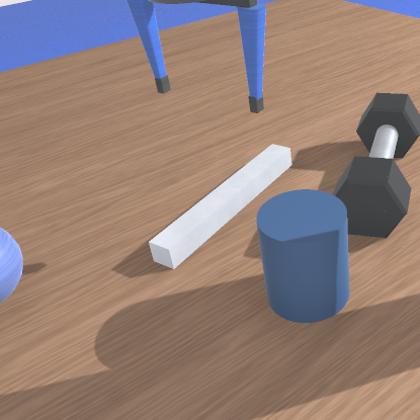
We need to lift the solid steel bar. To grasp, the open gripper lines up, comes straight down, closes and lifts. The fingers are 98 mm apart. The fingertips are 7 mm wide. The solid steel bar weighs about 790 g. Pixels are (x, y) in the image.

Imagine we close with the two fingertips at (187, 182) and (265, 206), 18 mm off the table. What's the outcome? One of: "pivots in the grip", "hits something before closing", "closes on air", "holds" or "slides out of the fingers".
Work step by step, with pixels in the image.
Way in: clear.
The fingers overlap it by 4 mm from their tips.
Width at the pads: 23 mm
Once gripped, the pads press on it head-on.
Weight: about 790 g
Center of mass: (229, 198), 4 mm horizontally from the middle of where it's gripped
The pads can hold that.
Answer: holds
